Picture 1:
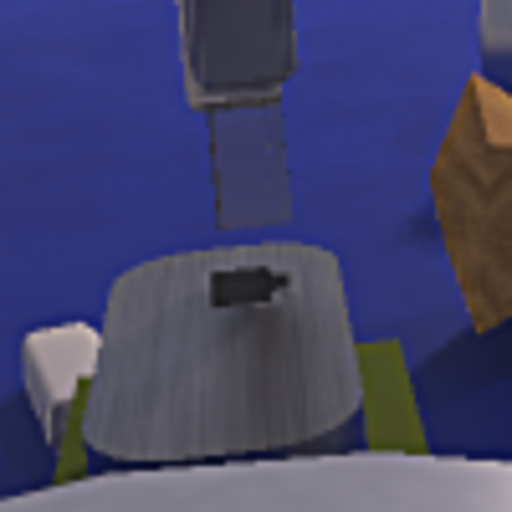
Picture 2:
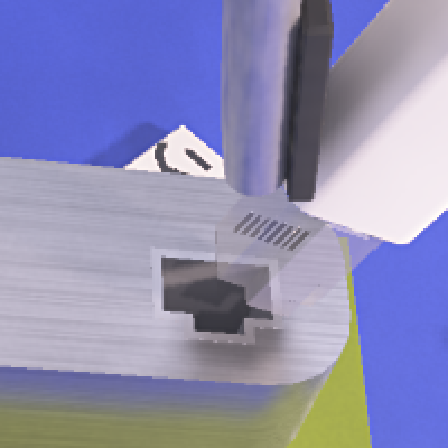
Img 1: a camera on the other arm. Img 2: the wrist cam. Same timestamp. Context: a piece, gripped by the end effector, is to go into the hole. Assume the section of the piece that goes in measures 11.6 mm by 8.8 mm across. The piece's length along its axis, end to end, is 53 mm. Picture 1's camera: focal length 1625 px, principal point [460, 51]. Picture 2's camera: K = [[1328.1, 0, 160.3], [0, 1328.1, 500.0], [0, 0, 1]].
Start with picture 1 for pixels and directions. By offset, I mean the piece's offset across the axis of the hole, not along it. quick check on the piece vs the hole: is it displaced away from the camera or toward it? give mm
away from the camera, 3 mm
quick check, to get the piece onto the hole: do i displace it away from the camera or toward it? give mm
toward the camera, 3 mm
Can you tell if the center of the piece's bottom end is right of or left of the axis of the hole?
Right
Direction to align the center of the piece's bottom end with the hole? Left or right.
Left
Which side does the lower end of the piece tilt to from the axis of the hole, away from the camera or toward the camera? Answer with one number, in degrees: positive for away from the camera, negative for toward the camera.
-18
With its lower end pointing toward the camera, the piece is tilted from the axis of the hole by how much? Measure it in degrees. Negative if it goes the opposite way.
18
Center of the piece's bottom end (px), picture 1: [247, 227]
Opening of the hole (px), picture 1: [240, 286]
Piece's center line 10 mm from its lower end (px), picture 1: [239, 145]
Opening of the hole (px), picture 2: [216, 288]
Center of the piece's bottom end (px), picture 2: [262, 268]
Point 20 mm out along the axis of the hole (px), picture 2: [261, 167]
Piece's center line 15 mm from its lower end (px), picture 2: [344, 185]
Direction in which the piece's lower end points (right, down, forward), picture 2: [-0.47, 0.40, 0.79]
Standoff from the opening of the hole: 6 mm
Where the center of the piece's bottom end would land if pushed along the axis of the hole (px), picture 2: [248, 301]
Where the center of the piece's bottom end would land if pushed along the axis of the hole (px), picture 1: [252, 275]
